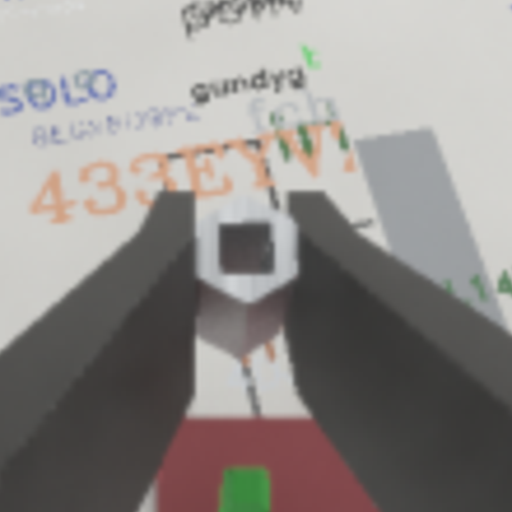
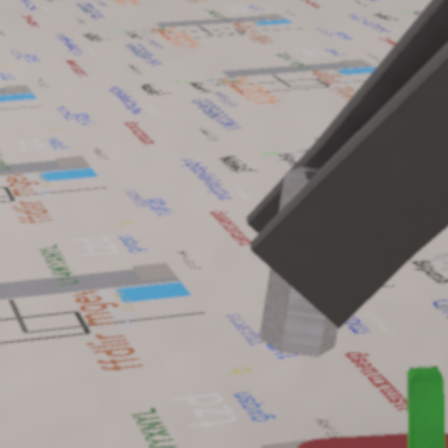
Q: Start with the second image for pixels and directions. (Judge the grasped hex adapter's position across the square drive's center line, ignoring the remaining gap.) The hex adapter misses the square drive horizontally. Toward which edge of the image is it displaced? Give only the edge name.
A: left
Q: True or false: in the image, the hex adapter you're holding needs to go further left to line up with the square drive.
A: False
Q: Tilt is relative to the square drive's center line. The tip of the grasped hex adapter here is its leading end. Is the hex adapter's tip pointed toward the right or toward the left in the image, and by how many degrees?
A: Toward the left, 10°
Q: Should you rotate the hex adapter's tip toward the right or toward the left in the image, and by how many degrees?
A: Toward the right, 10°
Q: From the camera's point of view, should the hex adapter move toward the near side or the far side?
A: Toward the far side.
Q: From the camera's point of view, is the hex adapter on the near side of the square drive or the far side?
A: The near side.
